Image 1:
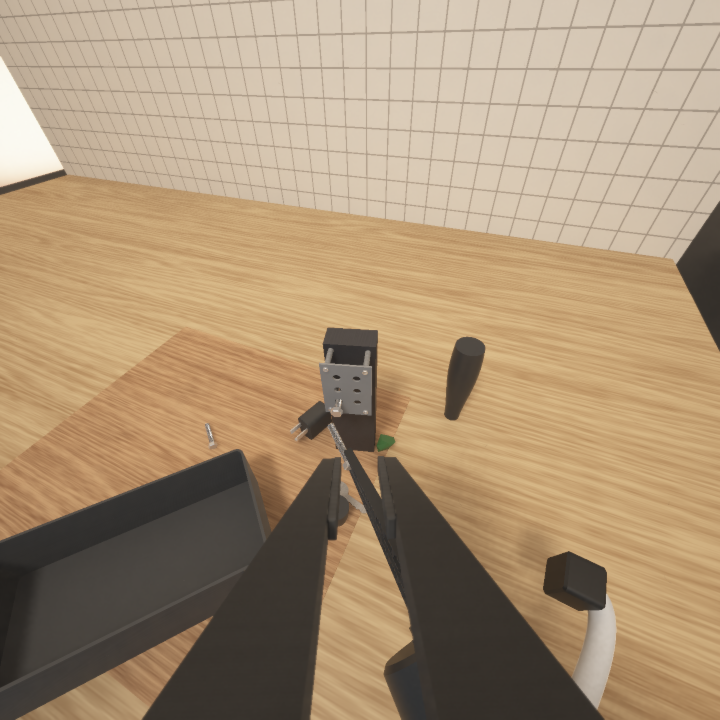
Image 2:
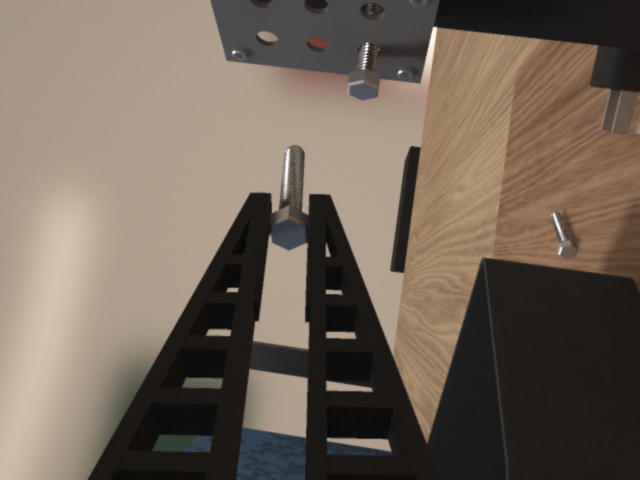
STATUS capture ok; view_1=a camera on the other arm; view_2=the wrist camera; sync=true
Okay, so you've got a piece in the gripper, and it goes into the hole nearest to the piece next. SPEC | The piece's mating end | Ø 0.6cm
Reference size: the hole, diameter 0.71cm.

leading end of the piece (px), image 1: (330, 425)
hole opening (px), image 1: (337, 390)
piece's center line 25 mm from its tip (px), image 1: (343, 451)
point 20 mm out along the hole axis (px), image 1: (333, 407)
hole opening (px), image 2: (317, 44)
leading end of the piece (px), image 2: (294, 153)
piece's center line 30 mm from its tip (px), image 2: (290, 212)
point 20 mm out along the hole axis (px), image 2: (307, 99)
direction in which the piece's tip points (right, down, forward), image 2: [0.01, -0.61, 0.79]
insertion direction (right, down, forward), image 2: [0.15, -0.93, 0.33]
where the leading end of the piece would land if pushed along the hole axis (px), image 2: (315, 43)
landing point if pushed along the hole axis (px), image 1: (338, 389)
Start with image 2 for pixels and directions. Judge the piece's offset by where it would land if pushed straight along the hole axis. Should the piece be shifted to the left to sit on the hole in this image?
No
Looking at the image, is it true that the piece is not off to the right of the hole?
Yes
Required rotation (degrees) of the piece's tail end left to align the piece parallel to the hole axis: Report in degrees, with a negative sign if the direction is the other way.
3
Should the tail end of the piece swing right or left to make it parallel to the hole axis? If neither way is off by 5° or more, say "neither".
neither
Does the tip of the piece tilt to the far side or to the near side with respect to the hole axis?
far side
